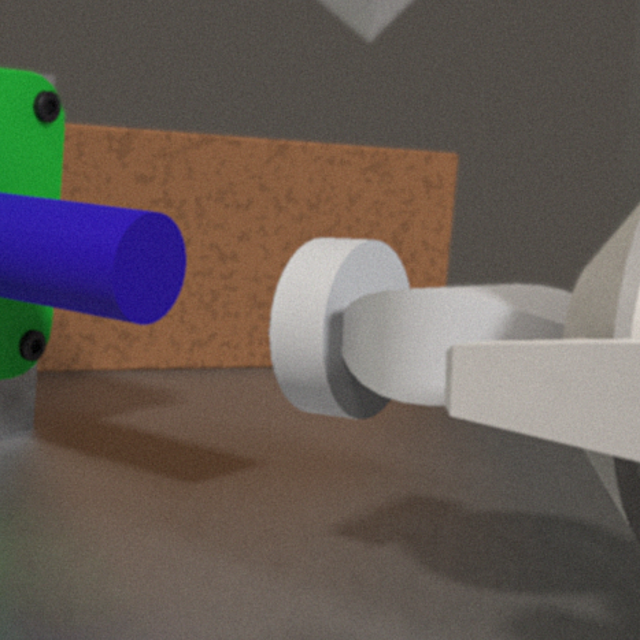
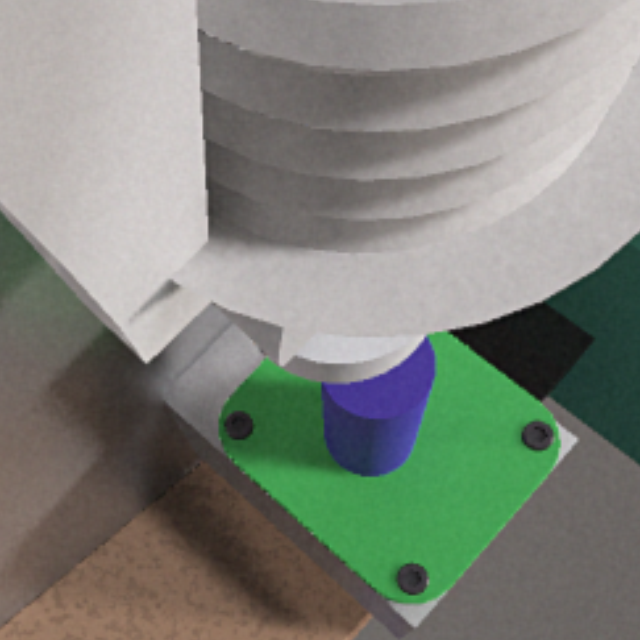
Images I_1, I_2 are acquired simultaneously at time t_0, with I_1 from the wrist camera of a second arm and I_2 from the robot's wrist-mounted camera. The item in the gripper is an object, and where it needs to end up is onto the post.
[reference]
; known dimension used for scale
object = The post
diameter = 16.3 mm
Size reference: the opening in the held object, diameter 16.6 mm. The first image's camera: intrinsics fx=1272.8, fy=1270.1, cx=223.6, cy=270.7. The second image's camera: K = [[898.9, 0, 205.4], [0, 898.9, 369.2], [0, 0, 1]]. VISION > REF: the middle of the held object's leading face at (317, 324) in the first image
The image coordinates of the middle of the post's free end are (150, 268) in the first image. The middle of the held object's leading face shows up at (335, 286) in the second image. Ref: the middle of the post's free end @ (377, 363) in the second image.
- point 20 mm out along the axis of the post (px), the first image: (265, 286)
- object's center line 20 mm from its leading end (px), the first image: (454, 337)
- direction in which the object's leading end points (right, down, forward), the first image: [-0.81, -0.05, 0.59]
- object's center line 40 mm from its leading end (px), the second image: (359, 86)
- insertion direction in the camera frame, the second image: [0.14, 0.32, 0.94]
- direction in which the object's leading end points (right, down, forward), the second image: [0.09, 0.27, 0.96]
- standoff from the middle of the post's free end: 26.5 mm
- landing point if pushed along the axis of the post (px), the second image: (336, 362)
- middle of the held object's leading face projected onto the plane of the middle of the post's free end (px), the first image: (164, 297)
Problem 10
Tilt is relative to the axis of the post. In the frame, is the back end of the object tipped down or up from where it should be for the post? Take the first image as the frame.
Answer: up
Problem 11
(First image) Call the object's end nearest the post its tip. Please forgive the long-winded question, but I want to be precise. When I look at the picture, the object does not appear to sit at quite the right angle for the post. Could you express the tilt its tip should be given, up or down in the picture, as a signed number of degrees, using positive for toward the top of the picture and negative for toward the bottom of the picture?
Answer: +4°
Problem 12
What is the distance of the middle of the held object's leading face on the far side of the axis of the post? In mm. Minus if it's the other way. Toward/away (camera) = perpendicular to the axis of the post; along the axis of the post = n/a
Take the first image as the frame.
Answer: 4.3
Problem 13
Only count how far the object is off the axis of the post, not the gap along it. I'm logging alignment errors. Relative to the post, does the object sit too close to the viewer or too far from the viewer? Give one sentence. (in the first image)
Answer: It sits too far from the viewer.
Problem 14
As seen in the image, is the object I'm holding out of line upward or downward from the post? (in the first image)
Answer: downward
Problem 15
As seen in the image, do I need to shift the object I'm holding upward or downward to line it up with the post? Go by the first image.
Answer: upward
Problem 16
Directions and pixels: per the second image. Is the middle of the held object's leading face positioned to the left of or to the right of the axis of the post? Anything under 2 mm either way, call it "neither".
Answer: left
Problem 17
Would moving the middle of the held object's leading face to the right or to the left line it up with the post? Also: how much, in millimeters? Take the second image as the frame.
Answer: right, 5.7 mm
